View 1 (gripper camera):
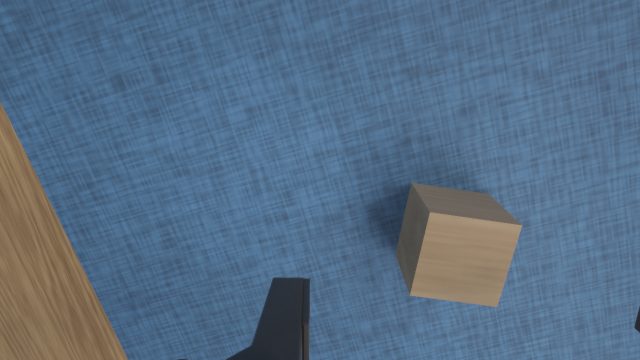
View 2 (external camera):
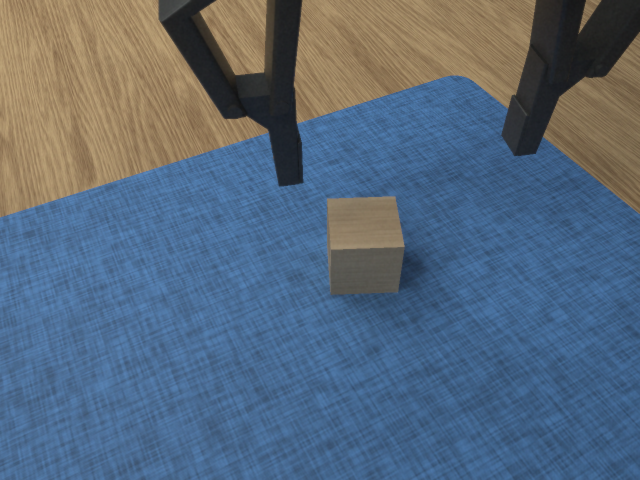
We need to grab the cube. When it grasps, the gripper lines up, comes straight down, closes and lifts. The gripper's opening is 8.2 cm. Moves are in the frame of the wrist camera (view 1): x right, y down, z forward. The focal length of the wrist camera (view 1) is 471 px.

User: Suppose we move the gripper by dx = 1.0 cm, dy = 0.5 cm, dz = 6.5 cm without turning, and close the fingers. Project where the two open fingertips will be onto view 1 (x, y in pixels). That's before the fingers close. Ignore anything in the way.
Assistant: (340, 270) and (552, 272)

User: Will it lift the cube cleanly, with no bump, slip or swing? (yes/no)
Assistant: yes

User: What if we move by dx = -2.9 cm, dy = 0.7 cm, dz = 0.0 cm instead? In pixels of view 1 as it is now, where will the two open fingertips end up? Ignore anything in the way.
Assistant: (191, 332) and (522, 334)
